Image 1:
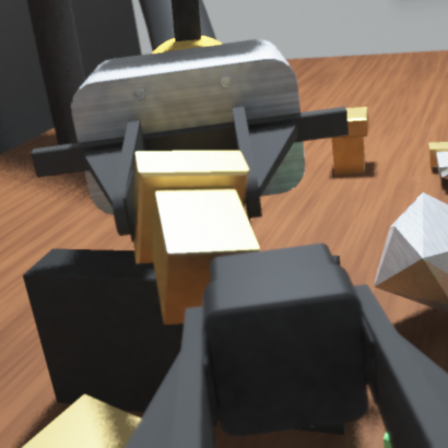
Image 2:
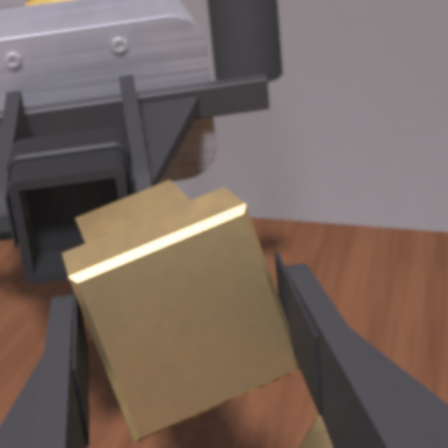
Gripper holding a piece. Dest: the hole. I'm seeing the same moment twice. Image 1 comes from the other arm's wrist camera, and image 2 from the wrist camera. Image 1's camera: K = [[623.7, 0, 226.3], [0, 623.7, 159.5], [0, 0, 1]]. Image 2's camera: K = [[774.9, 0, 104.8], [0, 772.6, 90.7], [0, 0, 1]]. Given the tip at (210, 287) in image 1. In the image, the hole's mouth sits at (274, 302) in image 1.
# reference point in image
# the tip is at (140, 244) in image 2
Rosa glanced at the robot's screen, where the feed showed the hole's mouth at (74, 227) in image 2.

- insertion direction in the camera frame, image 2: [-0.03, -0.30, 0.95]
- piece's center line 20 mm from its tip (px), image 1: (197, 240)
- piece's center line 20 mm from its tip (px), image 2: (159, 275)
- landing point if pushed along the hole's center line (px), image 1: (211, 312)
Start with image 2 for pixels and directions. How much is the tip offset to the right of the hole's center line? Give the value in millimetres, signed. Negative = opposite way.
14.5
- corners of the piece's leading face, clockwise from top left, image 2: (75, 218), (169, 179), (202, 269), (110, 308)
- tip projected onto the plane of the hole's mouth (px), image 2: (136, 220)
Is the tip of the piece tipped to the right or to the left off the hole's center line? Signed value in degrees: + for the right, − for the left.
-7
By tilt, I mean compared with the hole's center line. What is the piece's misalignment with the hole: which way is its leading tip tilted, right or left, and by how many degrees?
Left, 7 degrees
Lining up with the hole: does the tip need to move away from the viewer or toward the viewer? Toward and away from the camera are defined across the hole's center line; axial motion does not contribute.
away
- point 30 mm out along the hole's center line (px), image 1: (262, 242)
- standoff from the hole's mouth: 11.1 mm
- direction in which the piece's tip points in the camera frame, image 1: [0.20, 0.46, -0.86]
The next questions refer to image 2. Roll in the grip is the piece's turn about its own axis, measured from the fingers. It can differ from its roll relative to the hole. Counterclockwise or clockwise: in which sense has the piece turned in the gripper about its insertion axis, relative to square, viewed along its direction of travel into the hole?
Counterclockwise
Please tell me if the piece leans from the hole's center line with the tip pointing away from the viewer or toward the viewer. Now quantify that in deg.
11° away
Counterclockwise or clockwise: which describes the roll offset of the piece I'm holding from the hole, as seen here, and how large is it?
Counterclockwise, 12°.
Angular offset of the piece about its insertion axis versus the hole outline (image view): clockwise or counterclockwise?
counterclockwise
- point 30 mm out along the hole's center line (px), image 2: (72, 299)
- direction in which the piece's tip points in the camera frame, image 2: [-0.14, -0.11, 0.98]
